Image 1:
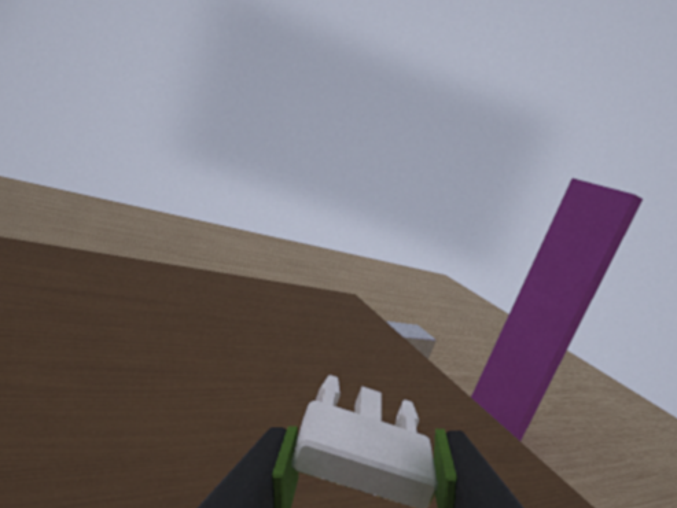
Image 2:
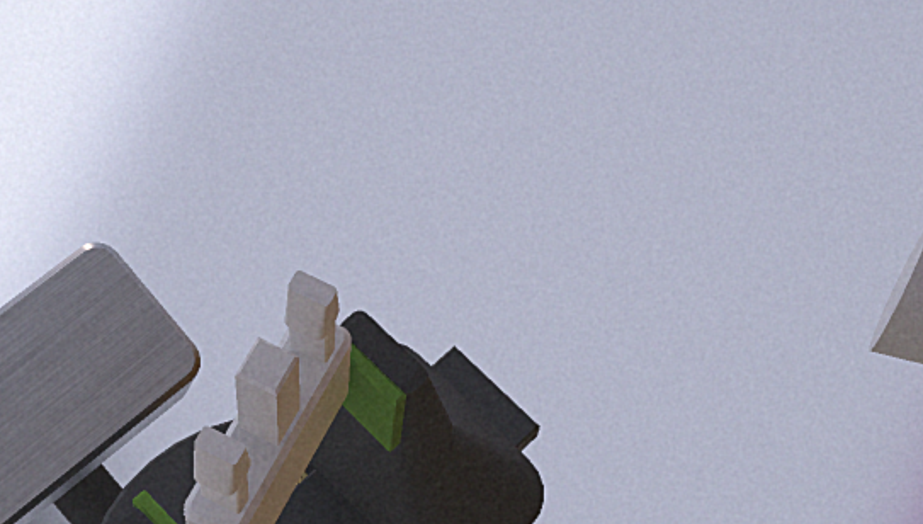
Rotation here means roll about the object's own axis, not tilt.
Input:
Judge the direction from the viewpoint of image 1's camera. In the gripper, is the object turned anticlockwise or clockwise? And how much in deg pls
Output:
clockwise, 19 degrees

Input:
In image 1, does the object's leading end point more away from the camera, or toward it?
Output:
away

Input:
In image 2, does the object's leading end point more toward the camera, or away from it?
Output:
toward
